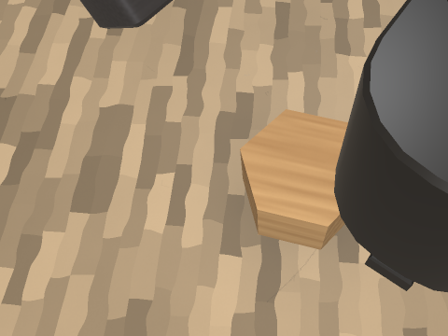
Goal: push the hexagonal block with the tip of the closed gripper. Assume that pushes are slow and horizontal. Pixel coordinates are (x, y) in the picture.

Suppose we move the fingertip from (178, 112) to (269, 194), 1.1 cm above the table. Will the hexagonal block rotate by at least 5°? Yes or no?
Yes
